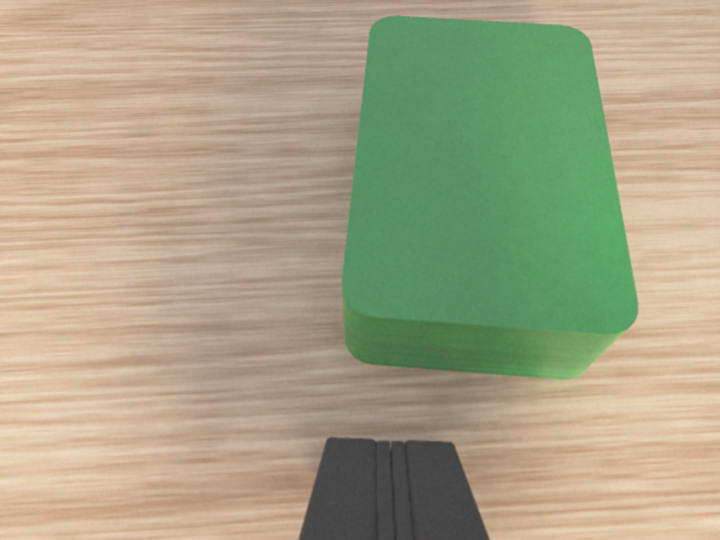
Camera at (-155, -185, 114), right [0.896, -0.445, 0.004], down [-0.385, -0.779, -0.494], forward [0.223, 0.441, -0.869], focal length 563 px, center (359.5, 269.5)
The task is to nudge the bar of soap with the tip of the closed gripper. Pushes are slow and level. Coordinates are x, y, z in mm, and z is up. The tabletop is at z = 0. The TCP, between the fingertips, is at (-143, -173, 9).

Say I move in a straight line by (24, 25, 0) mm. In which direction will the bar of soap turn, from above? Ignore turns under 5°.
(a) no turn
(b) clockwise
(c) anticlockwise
a
